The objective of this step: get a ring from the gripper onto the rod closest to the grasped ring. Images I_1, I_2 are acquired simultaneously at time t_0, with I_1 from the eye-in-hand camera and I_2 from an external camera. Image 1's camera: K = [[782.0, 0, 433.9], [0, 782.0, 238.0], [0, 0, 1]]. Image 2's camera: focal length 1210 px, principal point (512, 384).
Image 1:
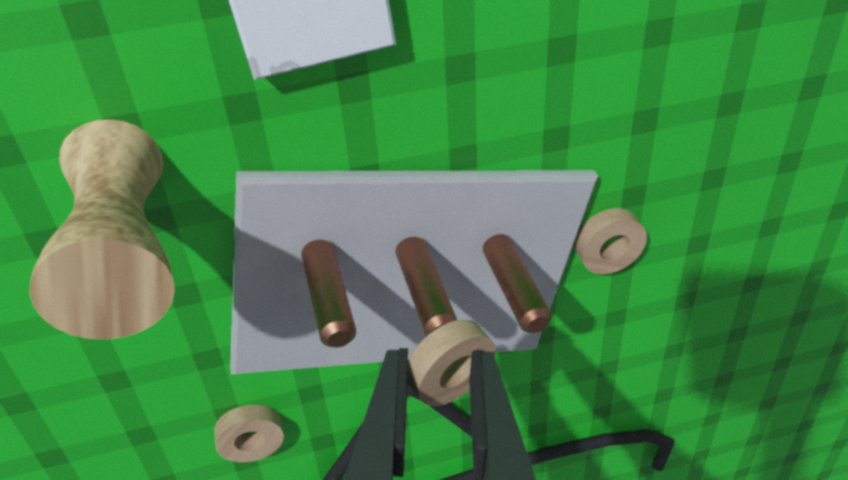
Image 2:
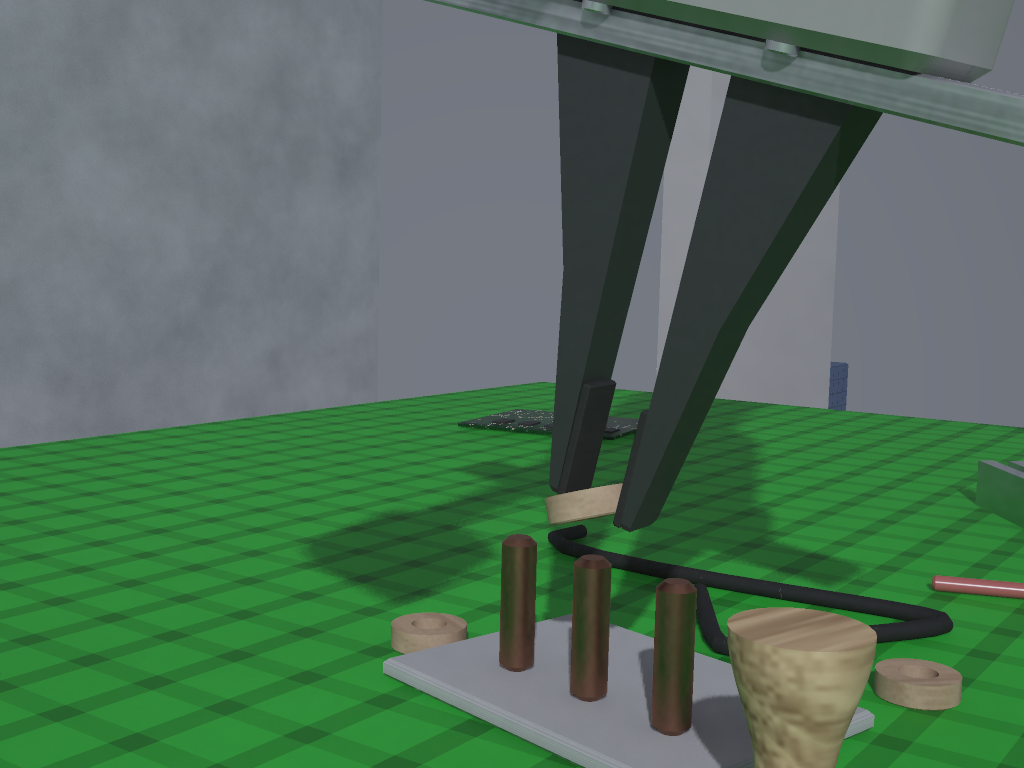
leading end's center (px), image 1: (442, 353)
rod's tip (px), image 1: (443, 331)
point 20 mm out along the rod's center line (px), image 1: (475, 414)
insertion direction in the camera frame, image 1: [-0.27, -0.62, 0.74]
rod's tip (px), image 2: (592, 557)
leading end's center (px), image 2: (594, 517)
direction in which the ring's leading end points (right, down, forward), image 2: [0.18, 0.97, -0.14]
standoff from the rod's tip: 8 mm
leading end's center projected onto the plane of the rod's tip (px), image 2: (593, 563)
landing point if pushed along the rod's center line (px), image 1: (430, 321)

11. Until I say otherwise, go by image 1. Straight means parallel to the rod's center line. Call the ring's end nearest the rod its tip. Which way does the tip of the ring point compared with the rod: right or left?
Left

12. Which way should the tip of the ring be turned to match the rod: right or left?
Right

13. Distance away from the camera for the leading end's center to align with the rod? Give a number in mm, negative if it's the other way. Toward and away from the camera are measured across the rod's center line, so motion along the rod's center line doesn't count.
4

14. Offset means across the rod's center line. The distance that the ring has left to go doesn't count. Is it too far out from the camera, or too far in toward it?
Too far in toward the camera, 4 mm.

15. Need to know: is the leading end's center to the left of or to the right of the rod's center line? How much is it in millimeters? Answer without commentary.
left, 2 mm

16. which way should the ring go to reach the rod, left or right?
right

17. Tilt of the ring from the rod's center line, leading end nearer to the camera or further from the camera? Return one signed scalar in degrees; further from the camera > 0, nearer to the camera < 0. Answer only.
-8

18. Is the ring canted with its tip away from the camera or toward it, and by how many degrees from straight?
Tip toward the camera, 8°

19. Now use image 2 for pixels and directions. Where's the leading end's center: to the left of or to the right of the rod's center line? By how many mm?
0 mm
